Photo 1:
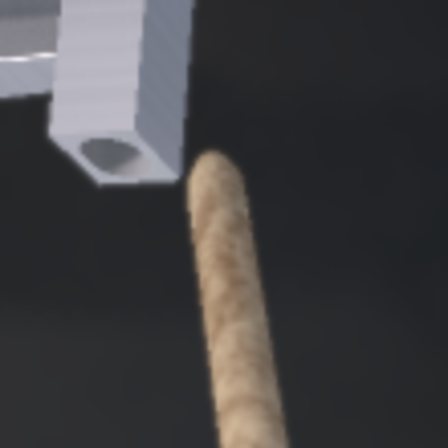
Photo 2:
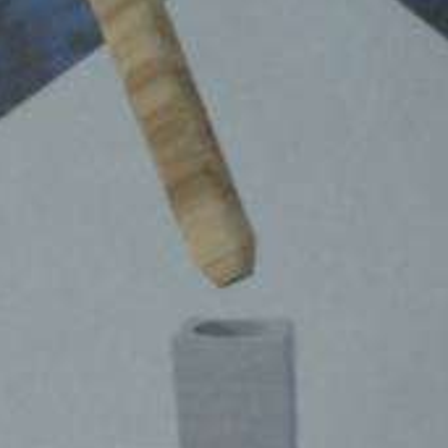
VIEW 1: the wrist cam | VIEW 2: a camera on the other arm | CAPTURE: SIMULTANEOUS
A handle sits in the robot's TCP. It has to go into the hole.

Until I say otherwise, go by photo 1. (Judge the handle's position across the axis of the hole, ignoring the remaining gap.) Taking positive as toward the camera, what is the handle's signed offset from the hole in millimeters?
+6 mm
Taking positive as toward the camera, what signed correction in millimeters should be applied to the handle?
-6 mm
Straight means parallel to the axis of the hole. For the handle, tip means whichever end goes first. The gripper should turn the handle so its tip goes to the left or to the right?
So the tip goes to the right.
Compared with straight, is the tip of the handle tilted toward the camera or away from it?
The tip is tilted 27° away from the camera.
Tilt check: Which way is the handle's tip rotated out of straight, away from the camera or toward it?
The tip is rotated 27° away from the camera.
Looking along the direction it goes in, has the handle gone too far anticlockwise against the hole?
No
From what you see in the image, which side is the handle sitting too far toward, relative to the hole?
The right
